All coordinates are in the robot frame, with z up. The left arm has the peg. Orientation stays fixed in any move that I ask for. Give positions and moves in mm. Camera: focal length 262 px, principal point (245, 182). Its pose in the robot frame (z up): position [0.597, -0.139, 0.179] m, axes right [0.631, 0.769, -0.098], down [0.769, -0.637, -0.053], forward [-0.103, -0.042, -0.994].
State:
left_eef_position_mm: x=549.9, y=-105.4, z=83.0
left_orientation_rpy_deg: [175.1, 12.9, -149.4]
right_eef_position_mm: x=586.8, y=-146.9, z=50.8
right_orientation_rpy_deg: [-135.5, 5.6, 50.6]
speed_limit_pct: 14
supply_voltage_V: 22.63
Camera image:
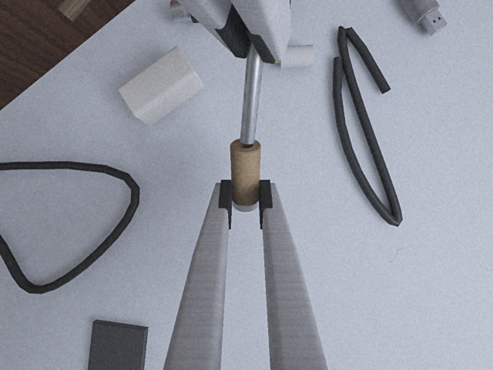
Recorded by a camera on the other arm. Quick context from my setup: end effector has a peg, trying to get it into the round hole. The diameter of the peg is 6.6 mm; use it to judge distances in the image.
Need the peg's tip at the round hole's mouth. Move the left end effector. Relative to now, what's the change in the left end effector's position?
x=0.6, y=-1.3, z=0.8
